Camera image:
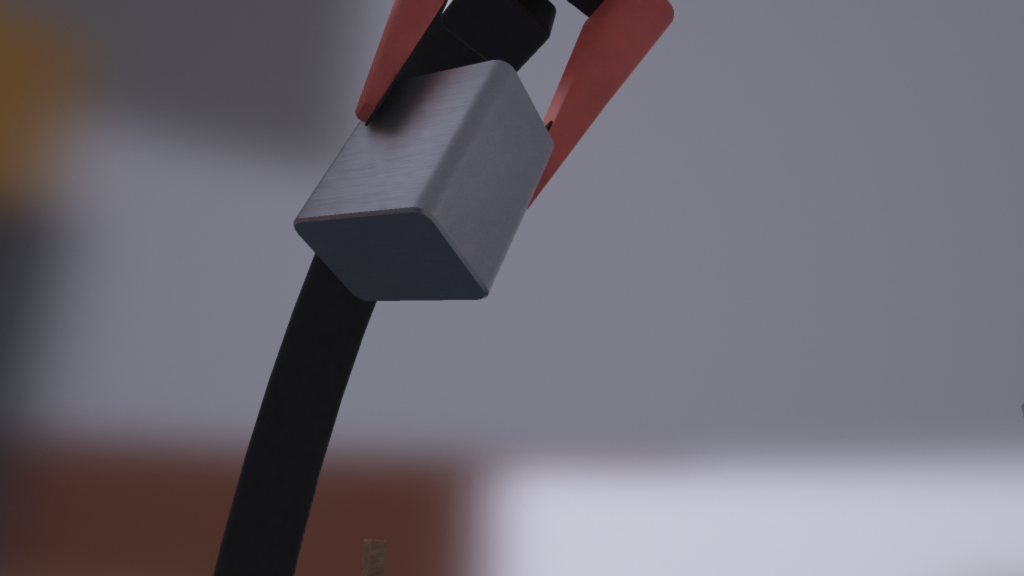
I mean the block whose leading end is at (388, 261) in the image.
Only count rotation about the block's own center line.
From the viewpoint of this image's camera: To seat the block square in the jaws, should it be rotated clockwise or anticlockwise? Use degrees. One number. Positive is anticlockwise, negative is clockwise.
31

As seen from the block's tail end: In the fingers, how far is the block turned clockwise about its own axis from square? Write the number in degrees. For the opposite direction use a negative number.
-31

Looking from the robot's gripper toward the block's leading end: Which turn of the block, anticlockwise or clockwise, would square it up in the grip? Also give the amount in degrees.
Clockwise, 31 degrees
